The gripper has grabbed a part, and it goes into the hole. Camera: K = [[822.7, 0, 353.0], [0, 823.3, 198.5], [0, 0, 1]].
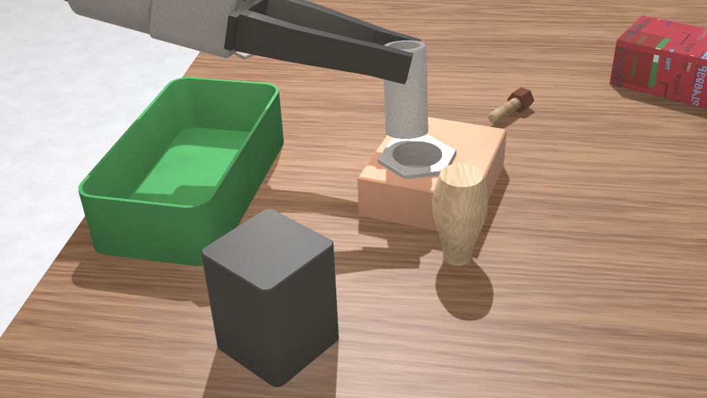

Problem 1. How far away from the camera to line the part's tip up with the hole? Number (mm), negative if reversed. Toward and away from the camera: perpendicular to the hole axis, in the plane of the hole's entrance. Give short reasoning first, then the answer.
Lower end at (407, 131), hole at (417, 154)
Gap along the axis ≈ 13.1 mm
Pushed straight in, it lands at (406, 146)
Its miss has a component of 7.5 px further from the camera
Scale that way ≈ 0.7 px/mm
Offset = 7.5 / 0.7 = 10.7 mm
Answer: -10.7
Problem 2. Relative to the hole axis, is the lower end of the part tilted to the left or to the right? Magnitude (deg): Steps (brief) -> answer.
Lower end at (407, 131)
50 mm back along its center line: (405, 65)
If it were straight, that would be at (407, 70)
The difference has a component of 2.5 px to the left
At about 1.41 px/mm, that's 2.5 / 1.41 = 1.8 mm
Its upper end leans asin(1.8 / 50) = 2° that way, so its lower end points to the right
Answer: 2° right
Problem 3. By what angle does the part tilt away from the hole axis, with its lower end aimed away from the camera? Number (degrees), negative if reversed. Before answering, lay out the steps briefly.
Lower end at (407, 131)
50 mm back along its center line: (405, 65)
If it were straight, that would be at (407, 70)
The difference has a component of 5.6 px further from the camera
At about 0.62 px/mm, that's 5.6 / 0.62 = 9.0 mm
Its upper end leans asin(9.0 / 50) = 10° that way, so its lower end points nearer to the camera
Answer: -10
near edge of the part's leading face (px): (406, 138)
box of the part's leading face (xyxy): [385, 124, 428, 138]
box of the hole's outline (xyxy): [392, 141, 442, 167]
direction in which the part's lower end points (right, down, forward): [0.06, 0.91, 0.42]
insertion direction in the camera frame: [0.03, 0.82, 0.57]
